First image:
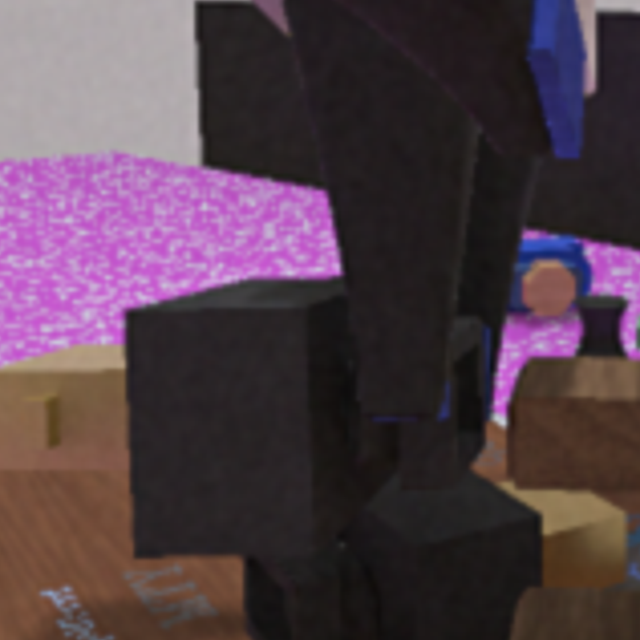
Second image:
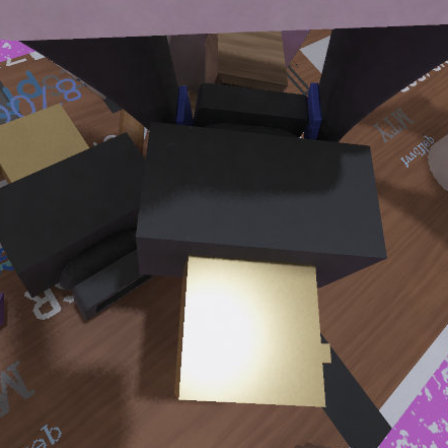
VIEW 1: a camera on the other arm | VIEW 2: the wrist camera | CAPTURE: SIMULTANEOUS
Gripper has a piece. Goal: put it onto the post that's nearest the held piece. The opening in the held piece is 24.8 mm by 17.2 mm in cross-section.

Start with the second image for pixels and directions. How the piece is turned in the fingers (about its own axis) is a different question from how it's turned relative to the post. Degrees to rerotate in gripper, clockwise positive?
-13°
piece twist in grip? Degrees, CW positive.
+13°
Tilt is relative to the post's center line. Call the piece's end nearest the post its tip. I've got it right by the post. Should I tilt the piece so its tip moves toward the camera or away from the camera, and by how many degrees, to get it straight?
Tip away from the camera, 2°
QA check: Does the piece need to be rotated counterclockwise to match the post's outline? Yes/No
No
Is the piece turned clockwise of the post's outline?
No.
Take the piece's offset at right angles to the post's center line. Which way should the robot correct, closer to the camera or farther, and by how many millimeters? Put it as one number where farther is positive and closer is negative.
+3.7 mm
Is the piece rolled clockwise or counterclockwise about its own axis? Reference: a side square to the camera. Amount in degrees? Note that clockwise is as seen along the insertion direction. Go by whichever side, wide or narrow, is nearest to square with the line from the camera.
Clockwise, 12°
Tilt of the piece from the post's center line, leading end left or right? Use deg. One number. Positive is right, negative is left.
3
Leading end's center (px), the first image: (468, 398)
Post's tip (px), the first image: (513, 419)
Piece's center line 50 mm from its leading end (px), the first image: (200, 401)
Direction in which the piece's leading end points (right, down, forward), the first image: [1.00, -0.02, -0.08]
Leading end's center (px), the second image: (245, 112)
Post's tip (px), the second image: (245, 99)
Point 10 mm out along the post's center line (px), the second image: (247, 123)
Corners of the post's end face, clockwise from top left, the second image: (222, 82), (280, 93), (265, 115), (212, 106)
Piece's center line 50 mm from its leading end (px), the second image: (245, 265)
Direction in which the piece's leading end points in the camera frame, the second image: [0.05, -0.90, 0.44]
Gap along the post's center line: 8.2 mm
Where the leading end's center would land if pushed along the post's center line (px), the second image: (244, 93)
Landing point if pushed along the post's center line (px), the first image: (513, 399)
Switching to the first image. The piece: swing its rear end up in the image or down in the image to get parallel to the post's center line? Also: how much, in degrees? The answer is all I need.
Up, 2°
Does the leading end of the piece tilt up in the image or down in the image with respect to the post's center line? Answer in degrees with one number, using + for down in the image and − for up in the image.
-2
